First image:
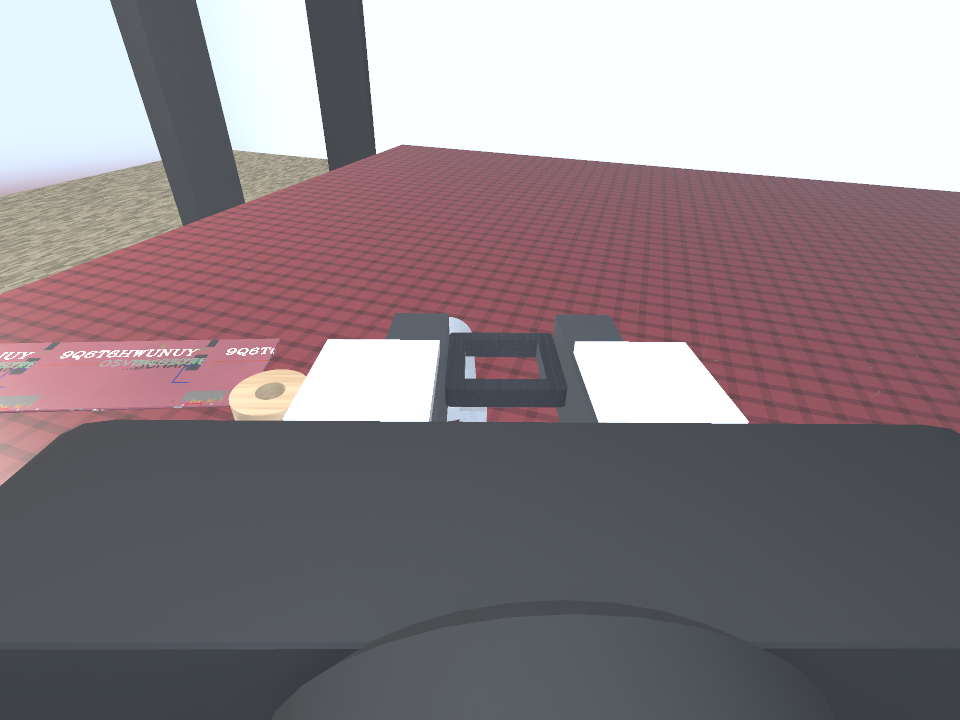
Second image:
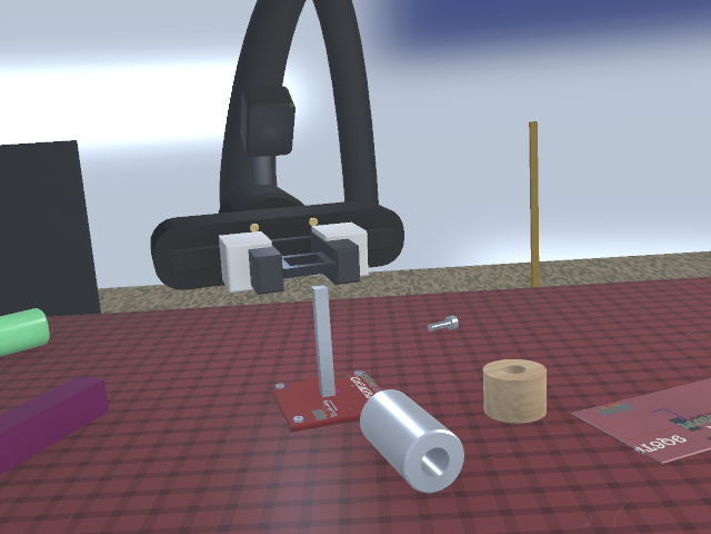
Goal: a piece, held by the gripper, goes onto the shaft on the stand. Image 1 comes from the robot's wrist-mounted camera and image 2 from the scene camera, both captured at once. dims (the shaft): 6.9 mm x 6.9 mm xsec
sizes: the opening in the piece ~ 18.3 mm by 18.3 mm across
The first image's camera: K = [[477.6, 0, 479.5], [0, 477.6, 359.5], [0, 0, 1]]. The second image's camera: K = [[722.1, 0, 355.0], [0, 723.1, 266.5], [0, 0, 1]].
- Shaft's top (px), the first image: (473, 402)
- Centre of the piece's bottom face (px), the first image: (502, 375)
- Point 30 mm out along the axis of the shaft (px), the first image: (475, 297)
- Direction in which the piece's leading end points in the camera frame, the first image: [-0.01, 0.86, 0.51]
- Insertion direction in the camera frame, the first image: [-0.02, 0.83, 0.55]
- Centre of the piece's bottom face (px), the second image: (304, 269)
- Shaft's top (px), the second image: (319, 287)
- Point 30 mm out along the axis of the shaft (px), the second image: (315, 229)
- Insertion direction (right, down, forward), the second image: [0.06, 0.98, 0.20]
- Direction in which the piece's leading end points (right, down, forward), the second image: [0.04, 0.97, 0.25]
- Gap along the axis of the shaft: 10 mm
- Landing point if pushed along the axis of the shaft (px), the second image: (305, 288)
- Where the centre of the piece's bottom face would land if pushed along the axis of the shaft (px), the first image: (500, 407)
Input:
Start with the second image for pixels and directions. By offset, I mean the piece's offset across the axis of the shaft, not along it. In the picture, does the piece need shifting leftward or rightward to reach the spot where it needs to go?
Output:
It needs shifting rightward.
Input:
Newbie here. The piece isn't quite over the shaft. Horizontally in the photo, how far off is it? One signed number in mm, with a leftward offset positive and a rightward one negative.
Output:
+7 mm
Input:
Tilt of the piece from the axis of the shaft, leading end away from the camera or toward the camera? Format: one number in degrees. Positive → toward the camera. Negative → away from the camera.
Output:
-3.0
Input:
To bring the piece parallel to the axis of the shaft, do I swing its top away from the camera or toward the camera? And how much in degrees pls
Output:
Away, 3.0°
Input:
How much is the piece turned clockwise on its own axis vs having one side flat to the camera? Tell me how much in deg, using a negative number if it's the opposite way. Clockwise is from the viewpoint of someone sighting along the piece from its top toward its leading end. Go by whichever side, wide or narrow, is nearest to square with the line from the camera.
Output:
-13.2
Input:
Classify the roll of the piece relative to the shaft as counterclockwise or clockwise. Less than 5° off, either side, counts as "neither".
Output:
neither
